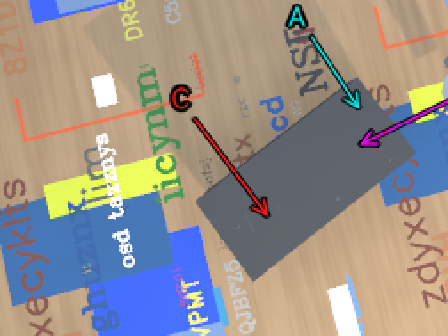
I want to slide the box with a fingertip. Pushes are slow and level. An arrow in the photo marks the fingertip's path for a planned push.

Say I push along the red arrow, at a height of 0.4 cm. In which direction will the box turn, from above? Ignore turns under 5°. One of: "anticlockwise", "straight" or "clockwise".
anticlockwise
